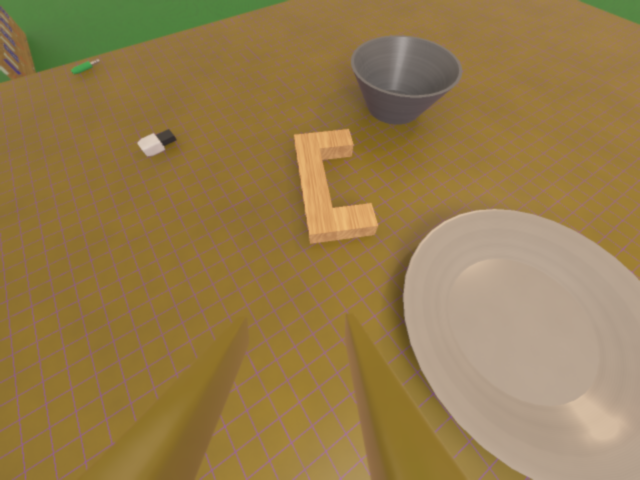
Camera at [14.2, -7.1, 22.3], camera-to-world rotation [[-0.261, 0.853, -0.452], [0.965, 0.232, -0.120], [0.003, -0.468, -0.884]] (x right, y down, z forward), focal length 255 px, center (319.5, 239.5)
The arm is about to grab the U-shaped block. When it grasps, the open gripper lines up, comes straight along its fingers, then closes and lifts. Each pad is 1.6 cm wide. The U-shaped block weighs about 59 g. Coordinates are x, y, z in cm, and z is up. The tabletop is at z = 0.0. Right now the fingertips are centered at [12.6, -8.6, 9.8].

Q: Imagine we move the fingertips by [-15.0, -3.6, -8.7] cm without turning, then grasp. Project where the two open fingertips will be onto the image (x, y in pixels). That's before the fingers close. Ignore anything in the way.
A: [292, 188] and [335, 187]

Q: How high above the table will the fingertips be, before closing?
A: 1.1 cm

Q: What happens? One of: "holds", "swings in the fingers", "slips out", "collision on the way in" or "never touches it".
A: holds

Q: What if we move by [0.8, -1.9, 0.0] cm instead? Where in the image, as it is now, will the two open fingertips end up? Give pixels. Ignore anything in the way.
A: [203, 336] and [301, 333]

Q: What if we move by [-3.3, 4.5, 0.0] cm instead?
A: [356, 286] and [445, 284]

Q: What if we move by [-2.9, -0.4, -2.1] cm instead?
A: [269, 284] and [345, 282]

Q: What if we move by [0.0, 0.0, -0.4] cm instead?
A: [250, 330] and [344, 328]

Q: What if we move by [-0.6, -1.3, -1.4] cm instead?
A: [236, 316] and [321, 313]

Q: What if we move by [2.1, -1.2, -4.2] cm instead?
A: [231, 372] and [309, 370]

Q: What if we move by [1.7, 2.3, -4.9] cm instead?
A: [293, 382] and [369, 380]
